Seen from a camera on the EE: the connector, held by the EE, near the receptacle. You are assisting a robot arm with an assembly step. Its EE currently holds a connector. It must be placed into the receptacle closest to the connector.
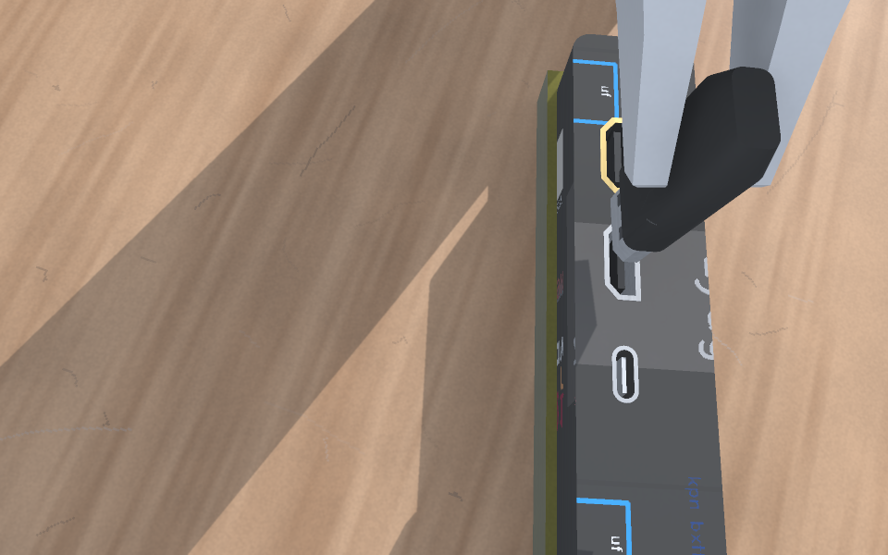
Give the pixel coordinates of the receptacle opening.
(621, 259)

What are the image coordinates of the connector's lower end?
(622, 225)

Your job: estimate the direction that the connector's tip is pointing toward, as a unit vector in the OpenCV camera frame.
[-0.17, 0.27, 0.95]

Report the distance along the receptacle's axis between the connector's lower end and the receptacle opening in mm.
7.4 mm

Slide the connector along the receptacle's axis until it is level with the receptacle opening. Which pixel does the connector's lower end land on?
(612, 241)

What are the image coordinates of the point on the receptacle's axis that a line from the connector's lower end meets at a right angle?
(633, 244)

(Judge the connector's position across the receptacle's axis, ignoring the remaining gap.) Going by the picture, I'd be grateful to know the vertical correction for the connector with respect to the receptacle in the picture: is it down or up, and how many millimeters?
Down, 3.7 mm

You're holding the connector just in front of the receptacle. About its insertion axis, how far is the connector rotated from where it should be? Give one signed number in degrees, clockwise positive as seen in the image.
-3°

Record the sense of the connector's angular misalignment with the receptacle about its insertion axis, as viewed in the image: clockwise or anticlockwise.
anticlockwise

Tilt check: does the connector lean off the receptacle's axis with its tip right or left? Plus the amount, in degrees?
left, 6°

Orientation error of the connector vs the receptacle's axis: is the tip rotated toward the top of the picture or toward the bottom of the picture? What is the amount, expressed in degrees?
up, 4°
